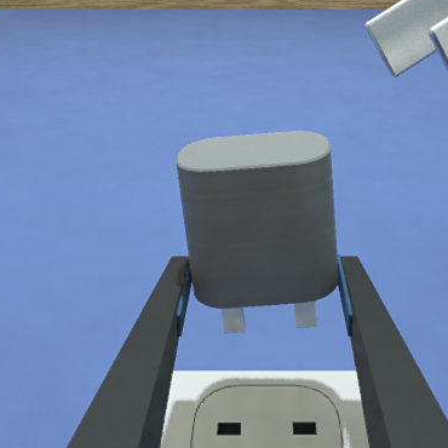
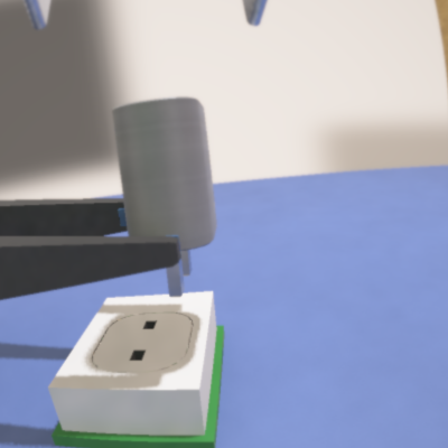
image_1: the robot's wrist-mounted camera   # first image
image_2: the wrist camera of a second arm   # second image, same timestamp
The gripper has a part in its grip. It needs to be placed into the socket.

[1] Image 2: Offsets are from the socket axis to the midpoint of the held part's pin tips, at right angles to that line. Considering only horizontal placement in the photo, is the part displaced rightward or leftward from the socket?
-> It's displaced rightward.
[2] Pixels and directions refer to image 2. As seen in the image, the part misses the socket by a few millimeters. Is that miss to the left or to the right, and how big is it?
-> To the right, 16.2 mm
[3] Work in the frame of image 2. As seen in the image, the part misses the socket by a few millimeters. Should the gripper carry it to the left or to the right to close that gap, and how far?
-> To the left, 16.2 mm
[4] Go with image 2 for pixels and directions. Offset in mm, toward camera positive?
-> 5.1 mm
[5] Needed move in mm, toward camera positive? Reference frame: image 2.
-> -5.1 mm
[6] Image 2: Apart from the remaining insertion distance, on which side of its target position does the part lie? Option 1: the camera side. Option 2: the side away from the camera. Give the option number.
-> 1
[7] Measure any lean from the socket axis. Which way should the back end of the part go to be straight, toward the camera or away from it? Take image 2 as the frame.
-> Toward the camera, by 5°.
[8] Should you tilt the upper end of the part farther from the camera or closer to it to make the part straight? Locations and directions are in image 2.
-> closer
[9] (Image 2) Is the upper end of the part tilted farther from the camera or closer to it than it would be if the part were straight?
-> farther
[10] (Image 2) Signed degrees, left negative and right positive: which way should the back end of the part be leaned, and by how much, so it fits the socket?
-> -2°
